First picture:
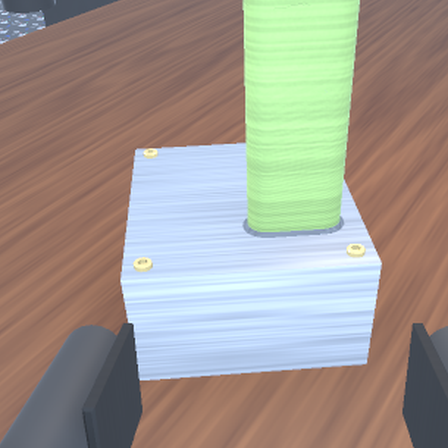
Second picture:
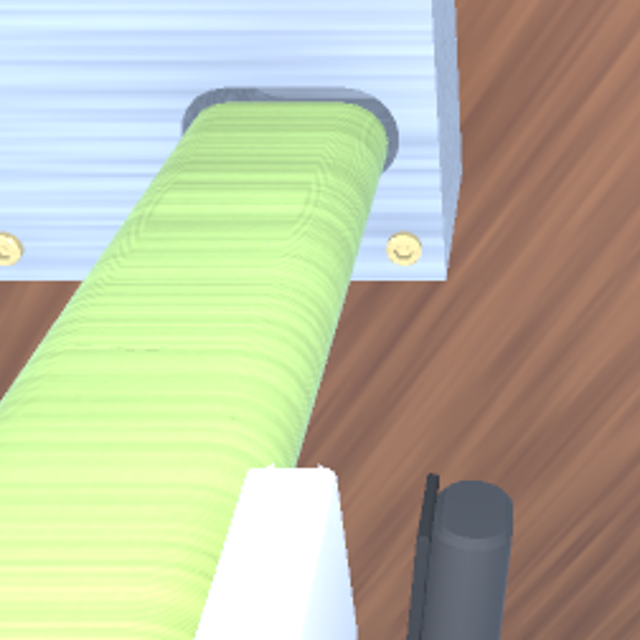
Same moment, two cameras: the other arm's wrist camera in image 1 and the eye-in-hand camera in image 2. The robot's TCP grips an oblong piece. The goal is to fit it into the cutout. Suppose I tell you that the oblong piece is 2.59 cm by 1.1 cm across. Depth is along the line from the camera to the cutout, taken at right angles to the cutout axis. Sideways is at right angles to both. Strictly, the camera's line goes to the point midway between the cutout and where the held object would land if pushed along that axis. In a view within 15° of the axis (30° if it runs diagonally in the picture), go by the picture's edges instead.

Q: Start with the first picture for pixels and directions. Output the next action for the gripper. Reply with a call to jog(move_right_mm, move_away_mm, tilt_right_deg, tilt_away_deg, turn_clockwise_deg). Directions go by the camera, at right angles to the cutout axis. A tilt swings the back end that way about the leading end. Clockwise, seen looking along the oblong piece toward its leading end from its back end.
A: jog(0.0, 0.3, 0, 0, 0)
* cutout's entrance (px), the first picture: (293, 223)
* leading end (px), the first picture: (293, 220)
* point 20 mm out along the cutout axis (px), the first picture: (295, 156)
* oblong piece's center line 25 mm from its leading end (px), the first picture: (296, 134)
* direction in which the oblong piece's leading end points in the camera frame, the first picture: [0.03, 0.76, 0.65]
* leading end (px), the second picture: (289, 142)
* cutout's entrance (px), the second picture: (290, 136)
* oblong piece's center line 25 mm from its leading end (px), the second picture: (245, 233)
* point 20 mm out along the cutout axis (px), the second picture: (257, 205)
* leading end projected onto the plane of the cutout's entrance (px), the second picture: (290, 138)
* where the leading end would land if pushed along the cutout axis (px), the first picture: (293, 223)
